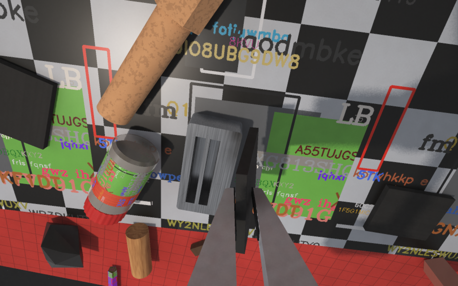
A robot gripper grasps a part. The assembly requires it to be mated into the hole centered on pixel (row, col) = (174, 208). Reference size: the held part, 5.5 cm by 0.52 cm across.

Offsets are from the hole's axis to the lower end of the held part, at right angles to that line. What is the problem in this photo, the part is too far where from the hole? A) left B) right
B
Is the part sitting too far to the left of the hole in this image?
No
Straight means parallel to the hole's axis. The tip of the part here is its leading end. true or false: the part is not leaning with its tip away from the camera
true
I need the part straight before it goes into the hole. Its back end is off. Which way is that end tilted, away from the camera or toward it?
Away from the camera.
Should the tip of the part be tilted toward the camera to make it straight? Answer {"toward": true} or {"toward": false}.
{"toward": false}
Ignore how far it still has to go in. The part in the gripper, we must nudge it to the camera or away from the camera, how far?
Away from the camera, 17 mm.
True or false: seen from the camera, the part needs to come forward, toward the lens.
False
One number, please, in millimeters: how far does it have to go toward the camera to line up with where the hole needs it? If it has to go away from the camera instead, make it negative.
-17 mm
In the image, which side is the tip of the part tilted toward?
Right
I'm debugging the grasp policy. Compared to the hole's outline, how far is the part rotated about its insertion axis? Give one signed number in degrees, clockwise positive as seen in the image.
-11°
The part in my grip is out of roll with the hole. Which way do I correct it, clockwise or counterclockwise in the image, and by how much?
Clockwise, by 11°.
